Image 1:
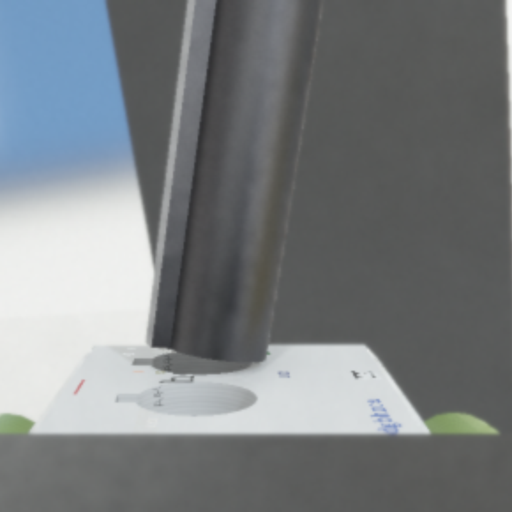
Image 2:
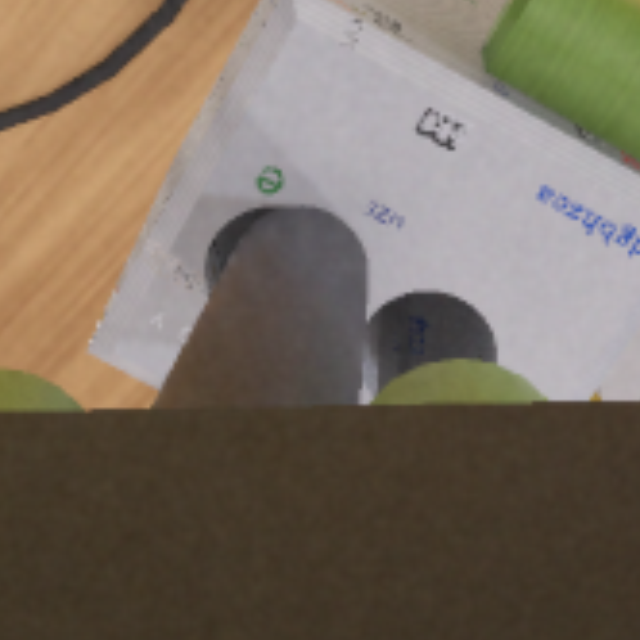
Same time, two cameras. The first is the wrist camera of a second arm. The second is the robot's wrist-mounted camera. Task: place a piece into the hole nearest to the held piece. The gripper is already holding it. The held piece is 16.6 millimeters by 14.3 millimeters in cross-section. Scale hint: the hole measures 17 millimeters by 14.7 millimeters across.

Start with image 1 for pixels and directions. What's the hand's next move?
Swing the piece's tail end 9° left and 4° towards the camera, pivoting on its leading end. Twist it 18° clockwise, as seen from its tail end. Shift the piece 2 mm left and 2 mm away from the camera. Then guide it straight in.
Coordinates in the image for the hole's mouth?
[201, 361]
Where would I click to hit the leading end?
[214, 351]
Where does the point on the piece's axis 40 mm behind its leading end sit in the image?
[259, 41]
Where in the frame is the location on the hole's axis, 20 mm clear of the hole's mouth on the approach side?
[199, 215]
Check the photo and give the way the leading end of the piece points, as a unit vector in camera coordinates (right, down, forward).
[-0.15, 0.96, 0.24]
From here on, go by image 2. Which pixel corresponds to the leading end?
[299, 274]
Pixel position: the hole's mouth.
[274, 273]
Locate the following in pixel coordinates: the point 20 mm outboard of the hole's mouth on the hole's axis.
[258, 342]
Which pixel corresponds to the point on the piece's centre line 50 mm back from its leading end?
[268, 382]
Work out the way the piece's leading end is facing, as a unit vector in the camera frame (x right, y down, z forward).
[0.12, -0.22, 0.97]
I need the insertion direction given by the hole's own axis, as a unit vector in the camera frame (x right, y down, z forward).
[0.12, -0.37, 0.92]
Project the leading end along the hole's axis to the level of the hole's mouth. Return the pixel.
[300, 267]
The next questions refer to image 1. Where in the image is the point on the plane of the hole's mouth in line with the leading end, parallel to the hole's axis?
[214, 365]
